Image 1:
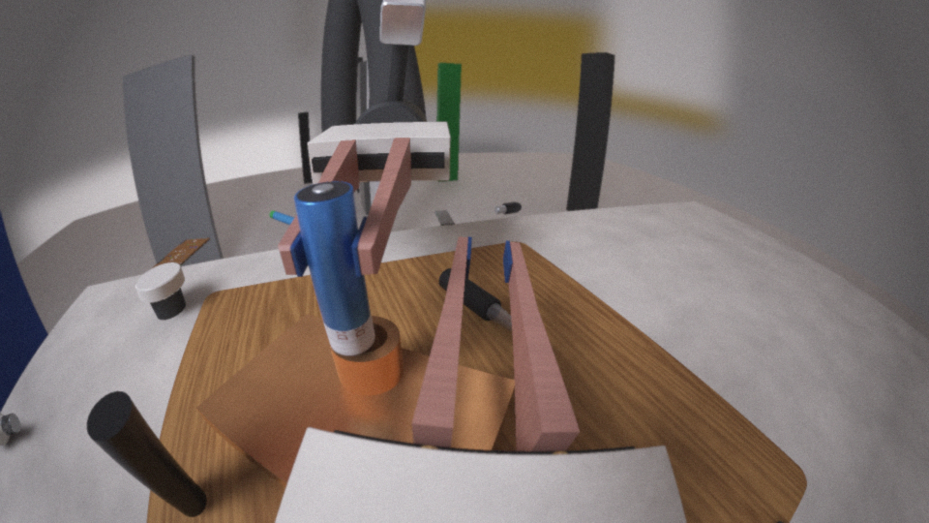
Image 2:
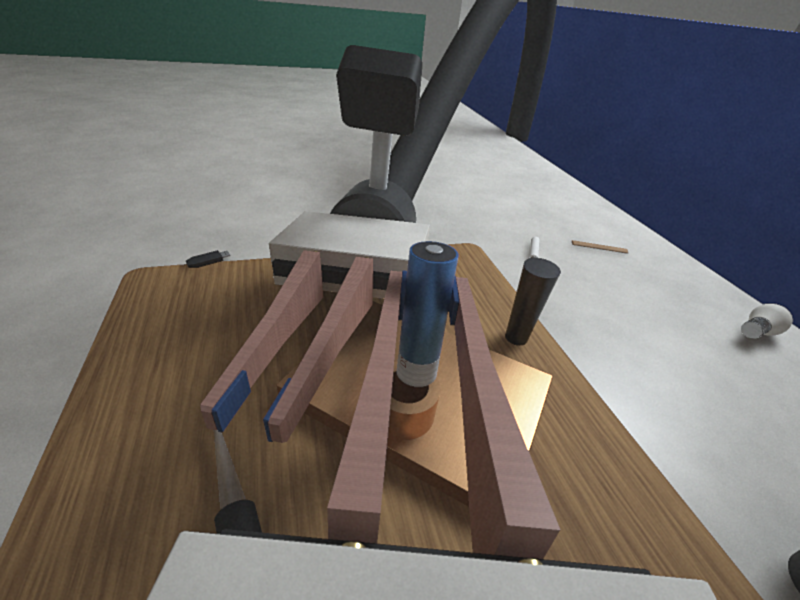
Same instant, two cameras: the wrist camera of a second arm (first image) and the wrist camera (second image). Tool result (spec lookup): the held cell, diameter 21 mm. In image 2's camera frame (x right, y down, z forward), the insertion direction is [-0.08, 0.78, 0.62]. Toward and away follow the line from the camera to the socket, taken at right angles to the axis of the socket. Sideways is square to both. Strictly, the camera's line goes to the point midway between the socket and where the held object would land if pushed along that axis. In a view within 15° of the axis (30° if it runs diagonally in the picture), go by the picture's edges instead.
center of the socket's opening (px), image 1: (364, 337)
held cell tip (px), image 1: (352, 338)
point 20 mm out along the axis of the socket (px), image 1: (358, 302)
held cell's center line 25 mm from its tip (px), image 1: (342, 295)
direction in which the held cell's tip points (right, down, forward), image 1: [-0.04, 0.84, 0.54]
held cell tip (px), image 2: (416, 372)
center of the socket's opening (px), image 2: (407, 385)
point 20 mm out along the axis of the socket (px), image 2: (411, 358)
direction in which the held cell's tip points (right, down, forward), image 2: [-0.08, 0.83, 0.55]
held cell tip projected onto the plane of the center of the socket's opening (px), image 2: (415, 377)
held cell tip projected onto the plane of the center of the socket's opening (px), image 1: (353, 345)

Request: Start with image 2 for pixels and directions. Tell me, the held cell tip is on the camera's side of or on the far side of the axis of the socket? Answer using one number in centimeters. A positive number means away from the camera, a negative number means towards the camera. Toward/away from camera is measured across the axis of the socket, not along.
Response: 0.63

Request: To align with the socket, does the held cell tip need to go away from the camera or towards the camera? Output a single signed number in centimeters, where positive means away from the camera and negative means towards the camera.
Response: -0.63

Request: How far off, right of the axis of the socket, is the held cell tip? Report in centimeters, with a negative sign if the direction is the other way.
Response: 0.36

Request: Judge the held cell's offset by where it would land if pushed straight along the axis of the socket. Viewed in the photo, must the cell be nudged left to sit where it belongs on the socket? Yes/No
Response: Yes

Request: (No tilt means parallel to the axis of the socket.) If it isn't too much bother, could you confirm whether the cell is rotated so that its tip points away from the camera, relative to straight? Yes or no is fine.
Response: No

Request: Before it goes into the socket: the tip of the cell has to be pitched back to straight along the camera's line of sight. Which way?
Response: Away from the lens

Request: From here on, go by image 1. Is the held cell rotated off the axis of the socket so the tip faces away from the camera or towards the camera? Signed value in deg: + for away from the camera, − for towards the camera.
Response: 5

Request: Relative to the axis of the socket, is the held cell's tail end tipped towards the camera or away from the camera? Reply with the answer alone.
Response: towards
